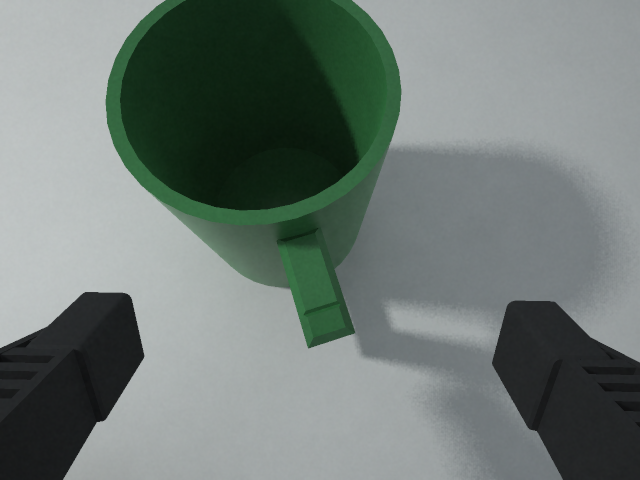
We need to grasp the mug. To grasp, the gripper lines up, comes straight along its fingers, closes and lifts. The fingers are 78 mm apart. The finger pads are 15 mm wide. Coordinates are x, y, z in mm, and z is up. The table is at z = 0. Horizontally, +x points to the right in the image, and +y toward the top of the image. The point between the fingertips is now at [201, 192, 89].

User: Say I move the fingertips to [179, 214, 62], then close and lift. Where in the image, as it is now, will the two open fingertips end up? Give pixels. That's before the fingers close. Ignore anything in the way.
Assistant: [118, 257] and [376, 262]

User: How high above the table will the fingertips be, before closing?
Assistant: 62 mm

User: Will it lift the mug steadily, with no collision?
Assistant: Yes
